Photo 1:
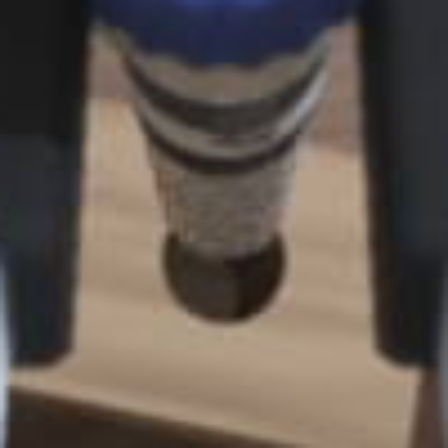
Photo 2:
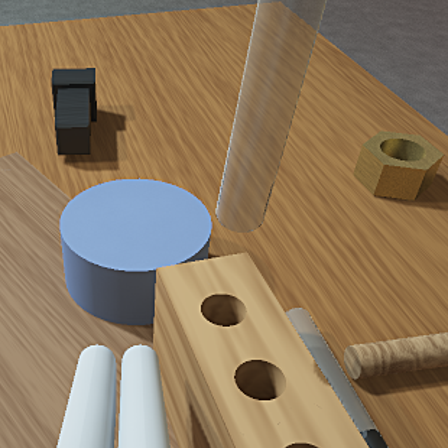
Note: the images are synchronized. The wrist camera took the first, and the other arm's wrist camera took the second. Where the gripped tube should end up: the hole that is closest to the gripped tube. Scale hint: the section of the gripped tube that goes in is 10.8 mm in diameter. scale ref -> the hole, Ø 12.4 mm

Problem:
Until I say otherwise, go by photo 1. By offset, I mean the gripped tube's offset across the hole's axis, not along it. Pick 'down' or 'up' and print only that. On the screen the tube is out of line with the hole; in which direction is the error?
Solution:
up
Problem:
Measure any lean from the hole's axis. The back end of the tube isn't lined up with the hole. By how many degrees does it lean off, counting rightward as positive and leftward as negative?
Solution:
-5°
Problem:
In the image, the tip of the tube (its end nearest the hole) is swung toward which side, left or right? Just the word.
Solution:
right
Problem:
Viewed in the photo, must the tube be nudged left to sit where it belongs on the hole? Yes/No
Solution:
No
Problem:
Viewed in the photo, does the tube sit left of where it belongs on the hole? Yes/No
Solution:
Yes
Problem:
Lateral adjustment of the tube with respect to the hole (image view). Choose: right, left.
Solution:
Right
